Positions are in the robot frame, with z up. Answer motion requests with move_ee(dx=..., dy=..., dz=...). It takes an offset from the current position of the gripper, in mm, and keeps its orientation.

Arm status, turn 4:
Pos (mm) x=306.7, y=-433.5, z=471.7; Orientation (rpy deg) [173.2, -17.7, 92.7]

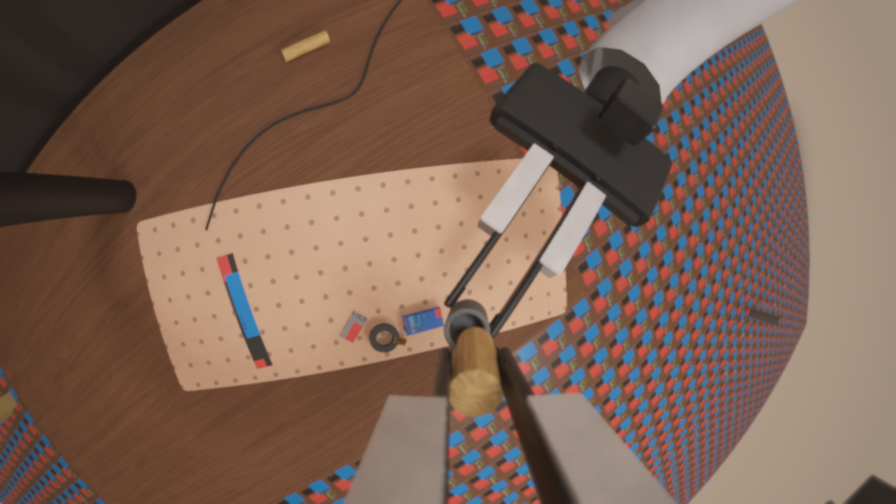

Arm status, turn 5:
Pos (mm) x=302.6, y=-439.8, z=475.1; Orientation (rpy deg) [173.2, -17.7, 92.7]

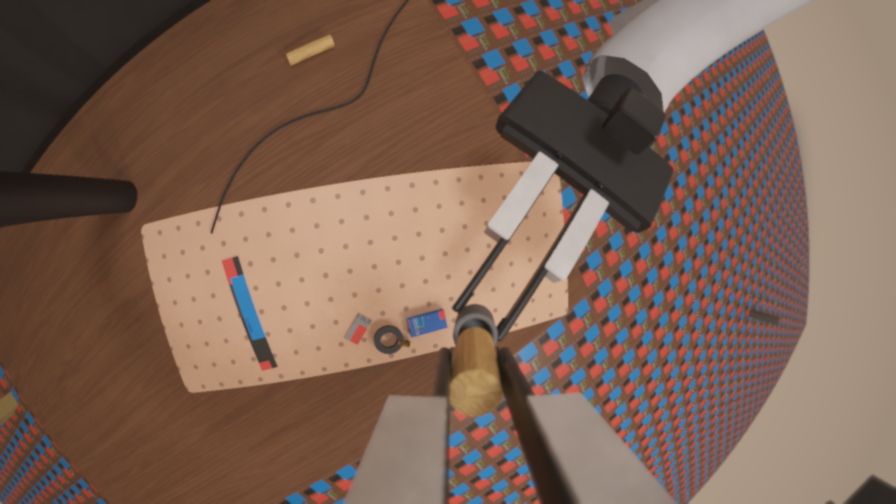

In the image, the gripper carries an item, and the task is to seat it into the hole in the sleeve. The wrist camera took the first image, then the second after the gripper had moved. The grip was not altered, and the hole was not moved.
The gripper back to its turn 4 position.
move_ee(dx=4.1, dy=6.3, dz=-3.4)
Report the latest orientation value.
[173.2, -17.7, 92.7]
